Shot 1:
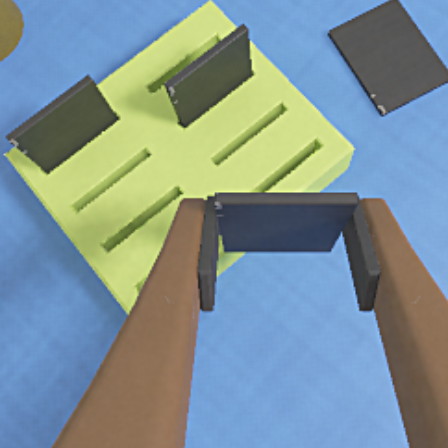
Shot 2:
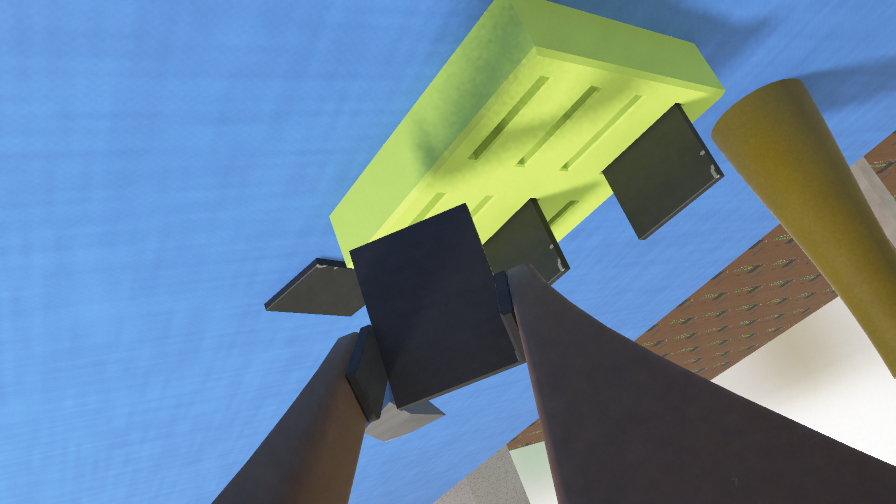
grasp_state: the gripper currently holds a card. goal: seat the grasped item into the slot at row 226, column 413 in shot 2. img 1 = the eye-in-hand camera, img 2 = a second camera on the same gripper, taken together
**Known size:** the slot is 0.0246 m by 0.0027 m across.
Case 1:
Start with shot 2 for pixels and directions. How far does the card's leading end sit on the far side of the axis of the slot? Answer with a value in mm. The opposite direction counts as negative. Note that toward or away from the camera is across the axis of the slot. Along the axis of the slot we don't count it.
-23
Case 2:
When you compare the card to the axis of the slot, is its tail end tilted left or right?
left
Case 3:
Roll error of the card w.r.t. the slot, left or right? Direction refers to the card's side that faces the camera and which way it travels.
right
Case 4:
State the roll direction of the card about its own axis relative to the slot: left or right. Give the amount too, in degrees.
right, 40 deg
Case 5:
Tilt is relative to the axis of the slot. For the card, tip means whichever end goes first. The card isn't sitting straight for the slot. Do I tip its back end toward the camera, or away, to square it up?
Toward
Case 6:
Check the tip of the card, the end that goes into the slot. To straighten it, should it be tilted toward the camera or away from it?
Away from it
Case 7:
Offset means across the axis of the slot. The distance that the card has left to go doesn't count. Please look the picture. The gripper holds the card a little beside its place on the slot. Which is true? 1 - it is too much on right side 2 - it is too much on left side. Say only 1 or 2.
2
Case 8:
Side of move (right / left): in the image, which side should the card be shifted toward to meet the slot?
Right
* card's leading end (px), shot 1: x=277, y=248
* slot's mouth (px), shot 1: x=283, y=170
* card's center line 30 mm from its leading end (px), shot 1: x=285, y=202
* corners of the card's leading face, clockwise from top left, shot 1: x=224, y=243, x=329, y=243, x=330, y=252, x=224, y=252
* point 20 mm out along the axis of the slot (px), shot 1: x=284, y=137
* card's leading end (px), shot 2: x=408, y=228
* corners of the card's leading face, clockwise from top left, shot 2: x=348, y=250, x=465, y=201, x=467, y=206, x=352, y=253
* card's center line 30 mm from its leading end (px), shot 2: x=458, y=375
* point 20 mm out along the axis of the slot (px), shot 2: x=444, y=304
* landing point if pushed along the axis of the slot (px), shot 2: x=387, y=177
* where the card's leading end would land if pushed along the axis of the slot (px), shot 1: x=277, y=258
